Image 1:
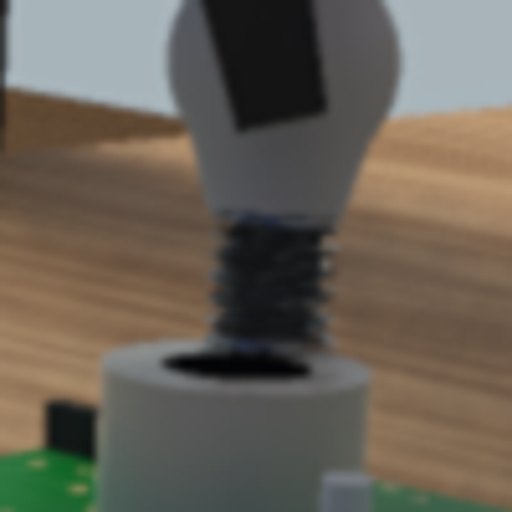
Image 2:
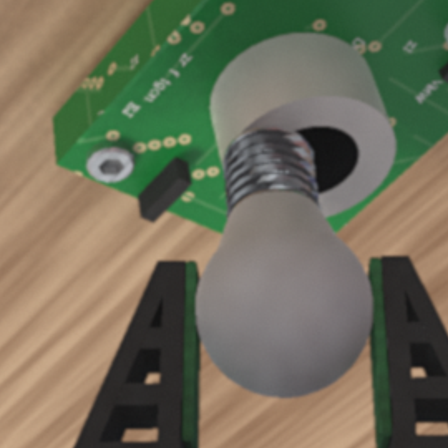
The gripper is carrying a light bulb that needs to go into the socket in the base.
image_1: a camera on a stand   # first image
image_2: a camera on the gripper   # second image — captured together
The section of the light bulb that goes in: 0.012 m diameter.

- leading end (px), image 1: [268, 347]
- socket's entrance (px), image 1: [237, 366]
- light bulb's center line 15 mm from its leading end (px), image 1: [277, 177]
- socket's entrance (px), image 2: [311, 162]
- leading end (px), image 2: [267, 156]
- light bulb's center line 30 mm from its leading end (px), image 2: [288, 342]
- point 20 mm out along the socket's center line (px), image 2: [345, 276]
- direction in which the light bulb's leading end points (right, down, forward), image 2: [-0.09, -0.72, 0.69]
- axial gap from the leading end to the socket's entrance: 0.7 mm
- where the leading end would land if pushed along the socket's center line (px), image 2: [266, 153]
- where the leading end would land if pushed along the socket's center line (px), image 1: [268, 354]
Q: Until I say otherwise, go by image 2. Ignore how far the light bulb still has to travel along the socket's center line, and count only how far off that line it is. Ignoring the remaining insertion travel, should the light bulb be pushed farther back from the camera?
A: Yes.
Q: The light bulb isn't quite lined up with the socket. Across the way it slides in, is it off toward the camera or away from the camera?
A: toward
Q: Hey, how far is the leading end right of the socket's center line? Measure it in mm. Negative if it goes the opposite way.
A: -5.4
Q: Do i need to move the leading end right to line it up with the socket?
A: yes
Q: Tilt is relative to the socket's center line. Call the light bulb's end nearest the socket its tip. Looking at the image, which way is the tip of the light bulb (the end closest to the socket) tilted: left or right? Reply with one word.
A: right
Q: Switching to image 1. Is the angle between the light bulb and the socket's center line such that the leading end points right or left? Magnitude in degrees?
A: 0°
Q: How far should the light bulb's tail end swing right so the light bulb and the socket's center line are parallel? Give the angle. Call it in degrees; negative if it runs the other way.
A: 0
